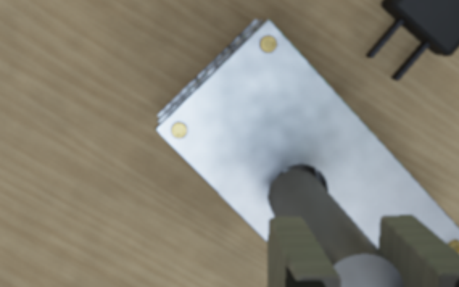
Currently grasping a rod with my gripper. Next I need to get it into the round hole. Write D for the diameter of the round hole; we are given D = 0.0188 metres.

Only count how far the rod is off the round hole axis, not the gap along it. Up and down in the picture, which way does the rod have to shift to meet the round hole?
Up
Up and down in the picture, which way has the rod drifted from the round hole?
Down
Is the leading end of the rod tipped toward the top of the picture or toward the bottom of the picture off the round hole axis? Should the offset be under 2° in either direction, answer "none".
none
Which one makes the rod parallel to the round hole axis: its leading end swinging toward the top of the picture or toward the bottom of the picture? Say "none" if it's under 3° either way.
none
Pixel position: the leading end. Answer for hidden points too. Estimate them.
x=295, y=196
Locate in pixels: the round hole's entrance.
x=300, y=191
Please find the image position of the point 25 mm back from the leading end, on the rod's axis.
x=309, y=217
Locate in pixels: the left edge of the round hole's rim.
x=271, y=191
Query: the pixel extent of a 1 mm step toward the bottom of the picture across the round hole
2.9
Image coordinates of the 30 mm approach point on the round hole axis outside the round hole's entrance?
x=317, y=215
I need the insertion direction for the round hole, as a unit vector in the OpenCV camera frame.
[-0.01, -0.24, 0.97]
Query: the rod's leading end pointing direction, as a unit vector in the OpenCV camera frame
[-0.01, -0.25, 0.97]
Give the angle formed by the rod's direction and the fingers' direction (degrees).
0
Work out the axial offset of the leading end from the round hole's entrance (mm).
3.1
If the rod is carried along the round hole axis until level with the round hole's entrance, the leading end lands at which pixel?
x=293, y=194
